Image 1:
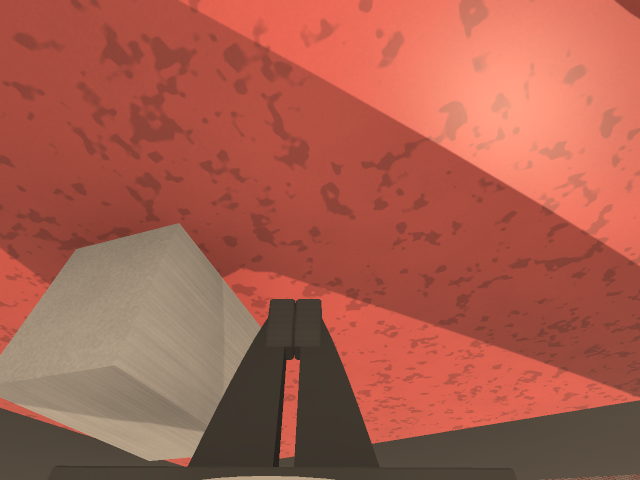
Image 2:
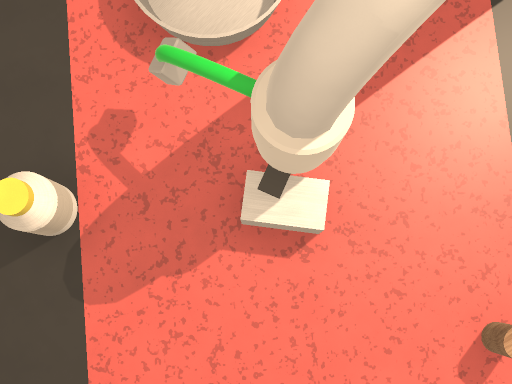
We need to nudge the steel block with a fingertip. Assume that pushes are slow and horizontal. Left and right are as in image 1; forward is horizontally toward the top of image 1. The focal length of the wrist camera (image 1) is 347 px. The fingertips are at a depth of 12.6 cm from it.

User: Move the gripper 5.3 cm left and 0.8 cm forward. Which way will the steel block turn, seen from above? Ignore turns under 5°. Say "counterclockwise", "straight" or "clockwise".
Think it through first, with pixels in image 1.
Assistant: The push goes from [296, 306] to [142, 291].
In image 1, it goes mostly left.
The center of mass is at [162, 351]. Projected to the push's height, it's at [171, 328].
The push's line passes above the center of mass.
Pushing left, above the center of mass, turns it counterclockwise.
Answer: counterclockwise

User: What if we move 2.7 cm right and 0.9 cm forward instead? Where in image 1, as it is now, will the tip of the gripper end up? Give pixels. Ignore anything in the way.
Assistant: [374, 291]

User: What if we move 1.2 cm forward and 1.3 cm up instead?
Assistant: [293, 318]
